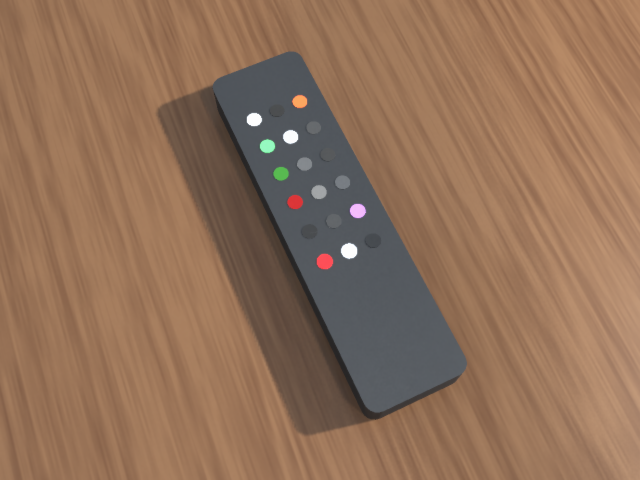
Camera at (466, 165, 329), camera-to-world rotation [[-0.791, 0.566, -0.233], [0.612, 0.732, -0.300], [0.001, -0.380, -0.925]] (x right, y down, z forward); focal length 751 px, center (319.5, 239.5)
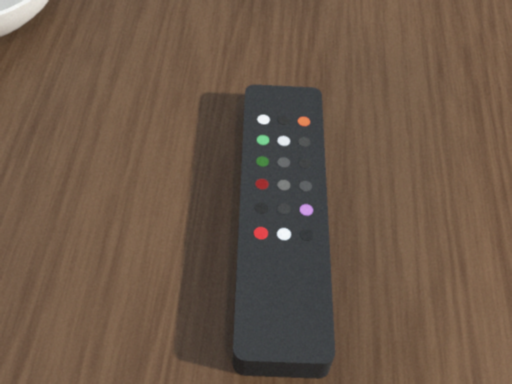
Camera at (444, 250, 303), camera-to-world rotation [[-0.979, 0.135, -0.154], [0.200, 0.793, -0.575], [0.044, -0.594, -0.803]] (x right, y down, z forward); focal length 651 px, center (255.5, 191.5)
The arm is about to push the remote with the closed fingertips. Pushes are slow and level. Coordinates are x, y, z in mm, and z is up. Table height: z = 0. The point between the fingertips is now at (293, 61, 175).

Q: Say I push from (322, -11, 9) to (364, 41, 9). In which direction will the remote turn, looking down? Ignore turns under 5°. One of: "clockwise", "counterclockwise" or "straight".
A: counterclockwise
